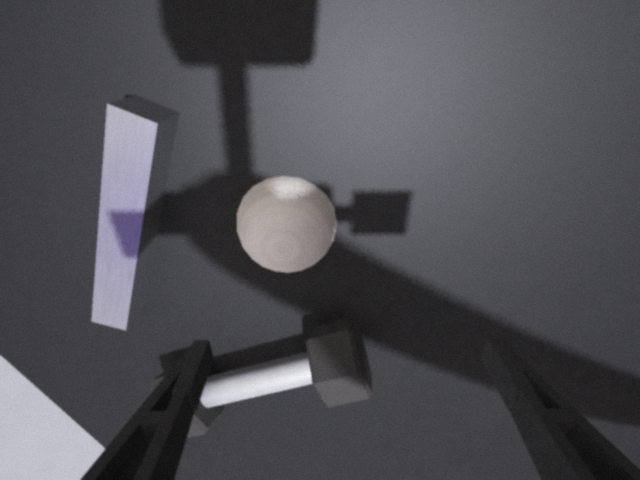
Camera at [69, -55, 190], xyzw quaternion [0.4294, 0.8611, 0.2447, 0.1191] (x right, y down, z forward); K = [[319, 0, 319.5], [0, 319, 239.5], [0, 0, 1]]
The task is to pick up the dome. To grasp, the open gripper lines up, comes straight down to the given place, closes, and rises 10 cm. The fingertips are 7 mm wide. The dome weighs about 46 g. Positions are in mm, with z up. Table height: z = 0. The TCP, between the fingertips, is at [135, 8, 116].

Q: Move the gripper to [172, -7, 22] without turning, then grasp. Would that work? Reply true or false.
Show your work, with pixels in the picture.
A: Open fingertips: [205, 250] and [354, 249]
Their height above the table: 22 mm
Way in: clear.
The fingers overlap it by 11 mm from their tips.
They meet a corner or a slope.
That's too steep for friction to hold.
Answer: false

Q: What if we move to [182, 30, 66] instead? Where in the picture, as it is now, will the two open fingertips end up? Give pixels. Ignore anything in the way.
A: [234, 337] and [400, 337]

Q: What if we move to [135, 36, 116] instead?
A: [281, 380] and [532, 378]
